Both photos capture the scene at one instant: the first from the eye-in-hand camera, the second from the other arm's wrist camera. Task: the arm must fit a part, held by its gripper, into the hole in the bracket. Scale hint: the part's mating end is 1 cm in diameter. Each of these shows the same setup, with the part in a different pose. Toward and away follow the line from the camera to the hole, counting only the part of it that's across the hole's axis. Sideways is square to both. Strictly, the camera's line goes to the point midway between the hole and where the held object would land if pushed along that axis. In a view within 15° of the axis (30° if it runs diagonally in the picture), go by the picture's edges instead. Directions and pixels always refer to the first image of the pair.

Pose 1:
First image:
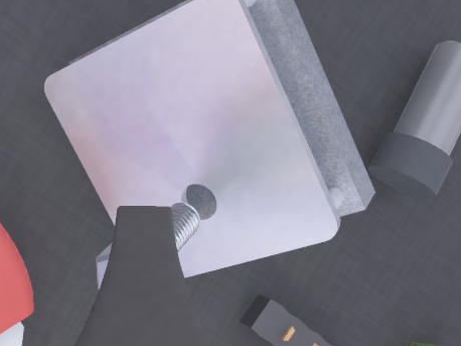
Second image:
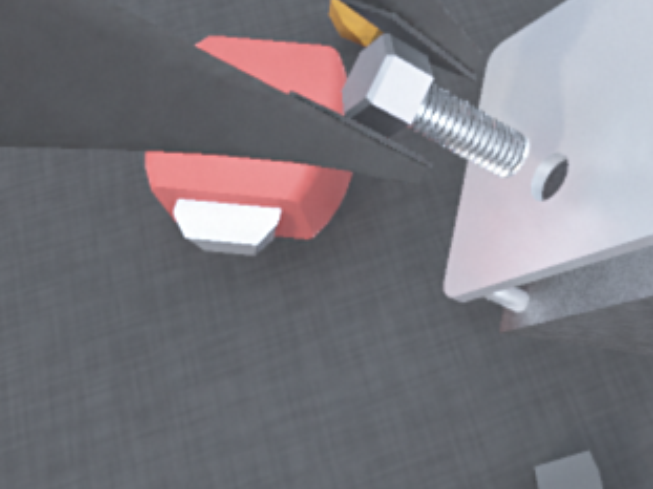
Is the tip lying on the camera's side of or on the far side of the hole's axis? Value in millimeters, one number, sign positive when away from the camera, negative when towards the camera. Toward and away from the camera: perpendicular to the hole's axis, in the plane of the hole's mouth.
0
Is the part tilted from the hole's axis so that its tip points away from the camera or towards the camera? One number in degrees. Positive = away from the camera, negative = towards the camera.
-1
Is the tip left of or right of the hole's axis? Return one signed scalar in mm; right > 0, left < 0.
0
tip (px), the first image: [184, 217]

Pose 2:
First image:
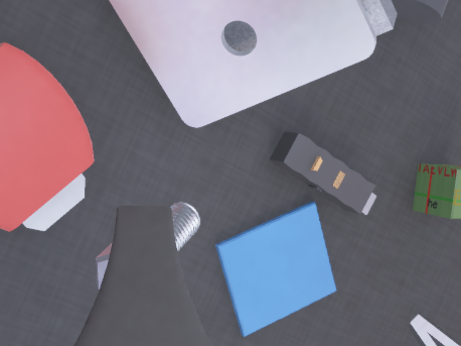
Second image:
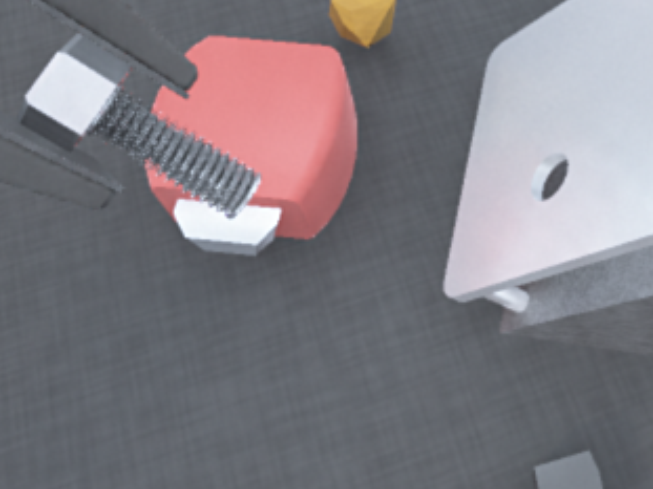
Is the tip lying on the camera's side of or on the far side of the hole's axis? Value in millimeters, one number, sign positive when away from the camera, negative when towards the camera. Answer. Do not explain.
+27
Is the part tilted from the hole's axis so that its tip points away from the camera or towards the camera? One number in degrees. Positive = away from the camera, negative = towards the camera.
+3
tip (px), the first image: [184, 217]

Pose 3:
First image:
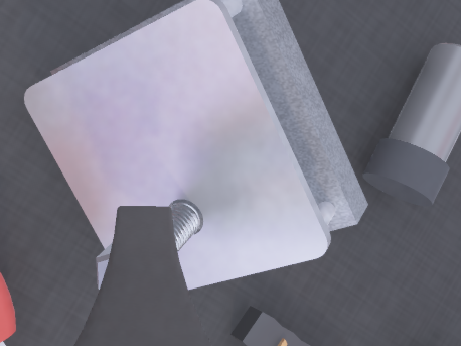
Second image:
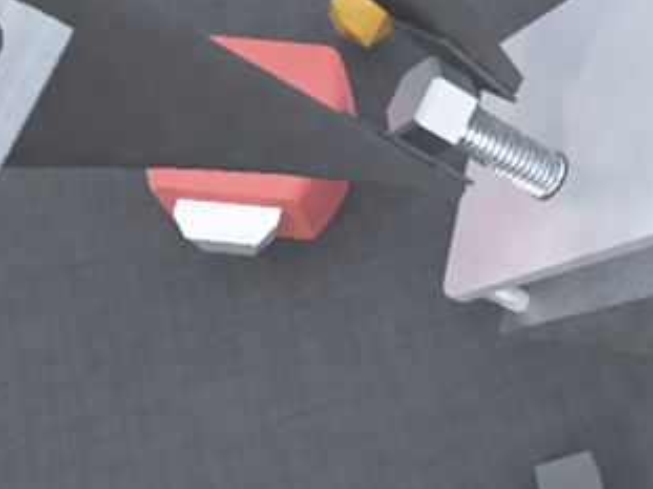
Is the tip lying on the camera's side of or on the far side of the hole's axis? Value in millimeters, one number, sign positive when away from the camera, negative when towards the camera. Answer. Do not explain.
0
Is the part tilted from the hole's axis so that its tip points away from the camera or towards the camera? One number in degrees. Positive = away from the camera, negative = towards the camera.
0
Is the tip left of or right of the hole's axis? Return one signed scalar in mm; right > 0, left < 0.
0
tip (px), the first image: [184, 217]

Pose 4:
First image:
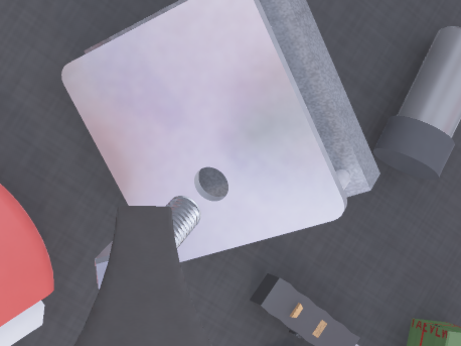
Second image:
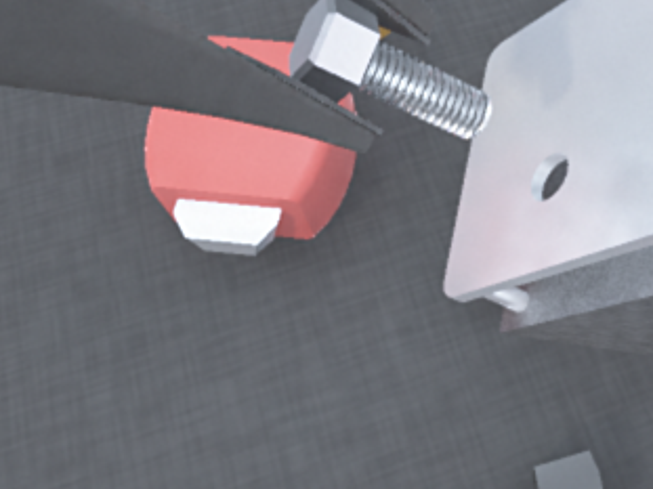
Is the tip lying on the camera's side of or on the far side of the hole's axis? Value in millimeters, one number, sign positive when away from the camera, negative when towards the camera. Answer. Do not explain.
-3
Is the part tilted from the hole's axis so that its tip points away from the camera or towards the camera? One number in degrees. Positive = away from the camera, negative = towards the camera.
-4
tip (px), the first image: [186, 210]

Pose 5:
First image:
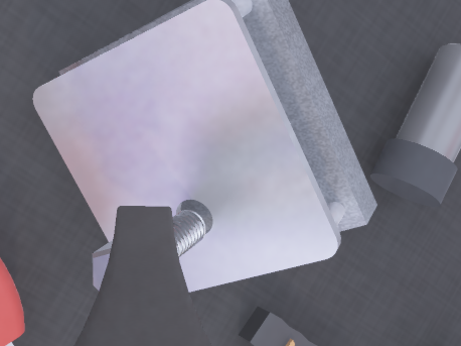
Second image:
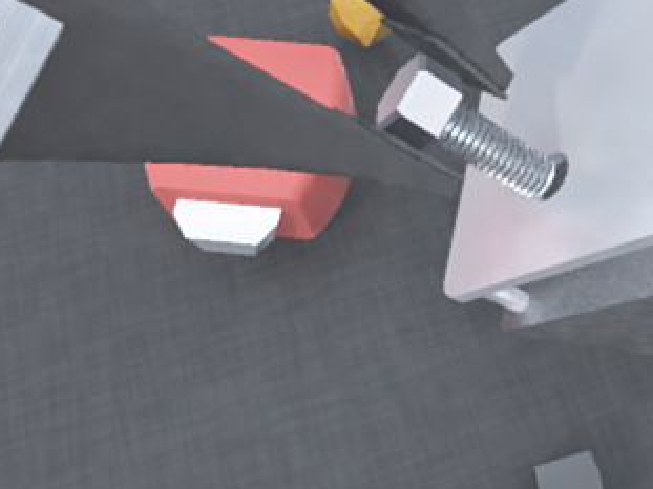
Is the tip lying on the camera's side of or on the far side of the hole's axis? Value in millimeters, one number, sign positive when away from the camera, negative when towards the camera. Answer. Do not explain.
+2
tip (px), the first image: [191, 225]
